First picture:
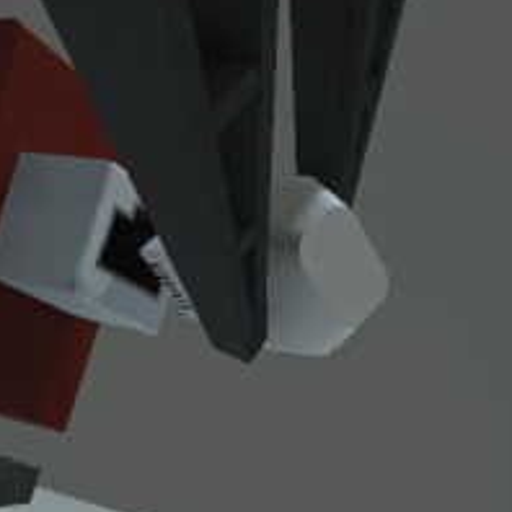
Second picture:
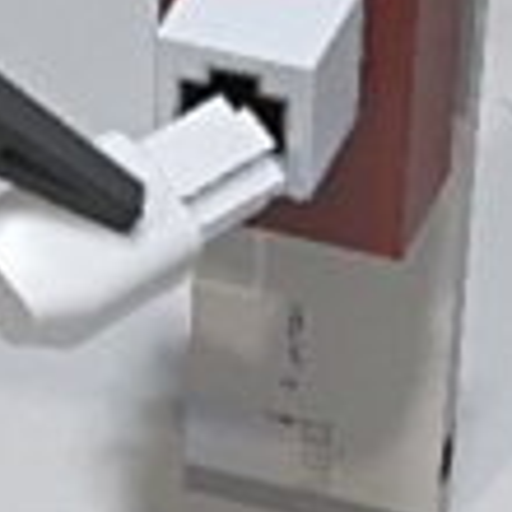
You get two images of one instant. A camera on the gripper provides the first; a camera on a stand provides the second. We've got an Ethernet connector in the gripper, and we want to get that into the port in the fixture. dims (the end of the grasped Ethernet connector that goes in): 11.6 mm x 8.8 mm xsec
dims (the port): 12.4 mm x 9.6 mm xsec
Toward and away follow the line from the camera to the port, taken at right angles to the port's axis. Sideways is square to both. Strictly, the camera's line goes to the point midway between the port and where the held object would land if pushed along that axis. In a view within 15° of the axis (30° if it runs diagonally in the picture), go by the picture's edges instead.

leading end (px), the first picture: (180, 271)
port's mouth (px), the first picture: (137, 255)
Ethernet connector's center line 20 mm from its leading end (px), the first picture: (253, 270)
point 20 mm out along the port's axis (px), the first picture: (253, 276)
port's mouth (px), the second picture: (231, 117)
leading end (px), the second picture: (242, 151)
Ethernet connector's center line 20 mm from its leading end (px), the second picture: (114, 226)
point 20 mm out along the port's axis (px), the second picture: (171, 212)
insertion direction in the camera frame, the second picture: [0.32, -0.61, 0.72]
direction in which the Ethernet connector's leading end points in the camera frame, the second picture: [0.70, -0.47, 0.54]
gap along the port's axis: 6 mm
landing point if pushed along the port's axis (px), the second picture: (258, 125)
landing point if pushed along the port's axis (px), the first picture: (151, 265)
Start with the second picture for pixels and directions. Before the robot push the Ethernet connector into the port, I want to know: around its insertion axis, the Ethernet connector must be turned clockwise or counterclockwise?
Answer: Counterclockwise
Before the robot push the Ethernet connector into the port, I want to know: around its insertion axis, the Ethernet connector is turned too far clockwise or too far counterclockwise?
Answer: Too far clockwise
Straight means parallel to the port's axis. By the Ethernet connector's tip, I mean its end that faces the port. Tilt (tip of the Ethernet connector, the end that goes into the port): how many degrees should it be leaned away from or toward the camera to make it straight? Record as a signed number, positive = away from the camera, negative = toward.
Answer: 12.4°
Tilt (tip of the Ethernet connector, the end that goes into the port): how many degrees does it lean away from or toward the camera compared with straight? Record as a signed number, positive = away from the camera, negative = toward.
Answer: -12.4°
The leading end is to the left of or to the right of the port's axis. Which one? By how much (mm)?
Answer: right, 3 mm
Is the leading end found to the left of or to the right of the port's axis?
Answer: right
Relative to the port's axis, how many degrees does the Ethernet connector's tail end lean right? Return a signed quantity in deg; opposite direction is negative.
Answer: -22.1
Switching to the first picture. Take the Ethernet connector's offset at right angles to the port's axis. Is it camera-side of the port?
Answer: No.
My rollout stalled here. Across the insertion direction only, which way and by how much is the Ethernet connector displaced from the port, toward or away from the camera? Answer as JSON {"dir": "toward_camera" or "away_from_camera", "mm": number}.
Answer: {"dir": "away_from_camera", "mm": 3}
